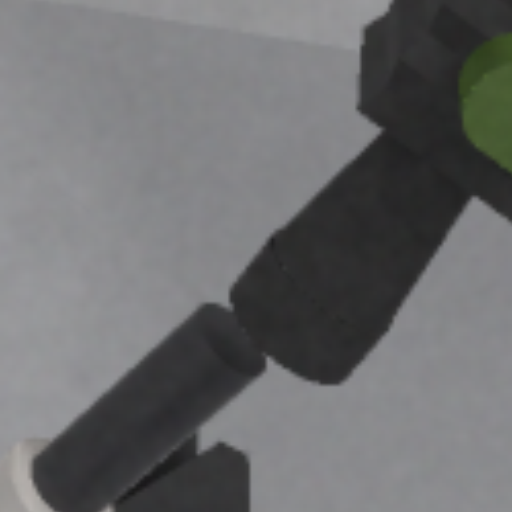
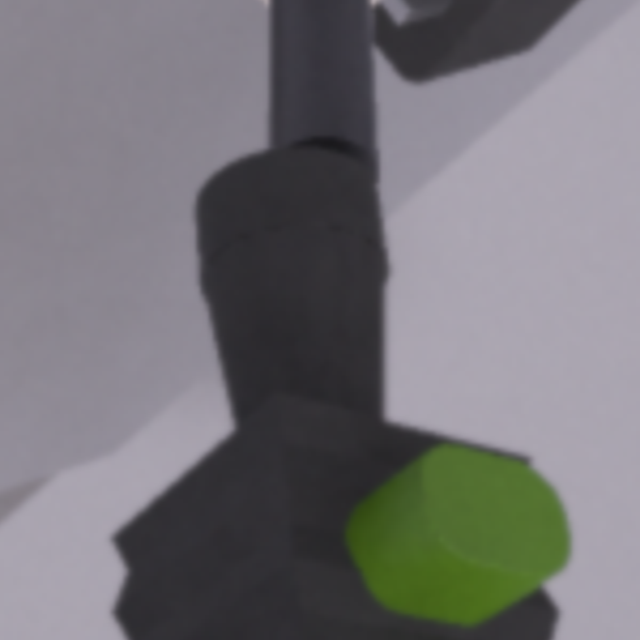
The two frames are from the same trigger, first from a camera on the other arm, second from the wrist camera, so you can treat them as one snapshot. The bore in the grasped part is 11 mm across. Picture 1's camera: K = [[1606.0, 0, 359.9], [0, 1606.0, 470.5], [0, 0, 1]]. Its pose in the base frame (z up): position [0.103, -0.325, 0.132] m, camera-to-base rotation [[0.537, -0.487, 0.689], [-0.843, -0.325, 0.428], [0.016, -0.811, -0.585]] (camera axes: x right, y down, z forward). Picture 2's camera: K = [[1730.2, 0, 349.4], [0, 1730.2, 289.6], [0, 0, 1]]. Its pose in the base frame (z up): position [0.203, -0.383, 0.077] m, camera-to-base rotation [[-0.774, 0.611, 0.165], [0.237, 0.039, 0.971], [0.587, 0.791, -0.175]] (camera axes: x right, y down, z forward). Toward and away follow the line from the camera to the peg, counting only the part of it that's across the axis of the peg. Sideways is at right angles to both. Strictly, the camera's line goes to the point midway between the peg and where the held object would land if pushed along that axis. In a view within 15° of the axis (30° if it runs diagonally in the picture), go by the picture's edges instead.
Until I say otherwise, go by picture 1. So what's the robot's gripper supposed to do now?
Tilt the grasped part's back end 9° toward the bottom of the picture, pivoting on its leading end. Shift the grasped part 3.6 mm toward the top of the picture and 1.2 mm nearer to the camera. Then slide it straight on.
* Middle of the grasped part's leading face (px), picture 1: (288, 333)
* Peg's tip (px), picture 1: (232, 339)
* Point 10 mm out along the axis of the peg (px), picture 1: (294, 284)
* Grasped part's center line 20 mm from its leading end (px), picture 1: (399, 198)
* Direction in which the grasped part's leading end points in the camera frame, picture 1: [-0.60, 0.66, 0.45]
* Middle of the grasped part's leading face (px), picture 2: (287, 202)
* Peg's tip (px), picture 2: (323, 177)
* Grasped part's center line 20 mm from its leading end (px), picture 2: (307, 400)
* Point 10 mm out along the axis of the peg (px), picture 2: (324, 260)
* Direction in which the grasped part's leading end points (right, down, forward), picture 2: [-0.10, -0.83, 0.55]
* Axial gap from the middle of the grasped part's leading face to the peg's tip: 5.1 mm
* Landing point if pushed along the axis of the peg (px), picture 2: (287, 161)
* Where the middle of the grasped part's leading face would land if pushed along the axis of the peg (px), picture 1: (257, 360)
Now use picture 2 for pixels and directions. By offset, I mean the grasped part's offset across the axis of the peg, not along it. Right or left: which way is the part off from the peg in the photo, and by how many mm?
Left, 3.2 mm
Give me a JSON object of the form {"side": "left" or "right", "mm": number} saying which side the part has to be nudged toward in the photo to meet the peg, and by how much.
{"side": "right", "mm": 3.2}
